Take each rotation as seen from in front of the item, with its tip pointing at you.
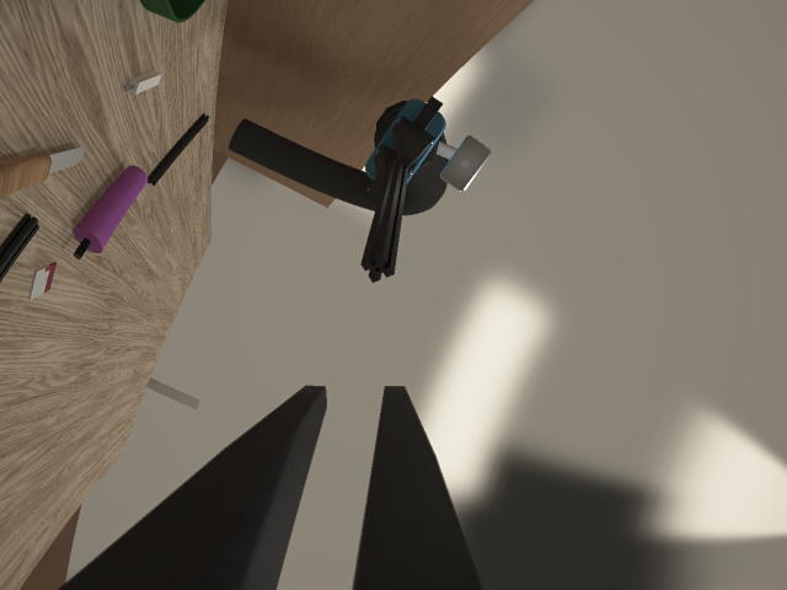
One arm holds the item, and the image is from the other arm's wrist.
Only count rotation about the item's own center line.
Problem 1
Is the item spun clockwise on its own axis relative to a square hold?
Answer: yes
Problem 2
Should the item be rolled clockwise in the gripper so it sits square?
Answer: no
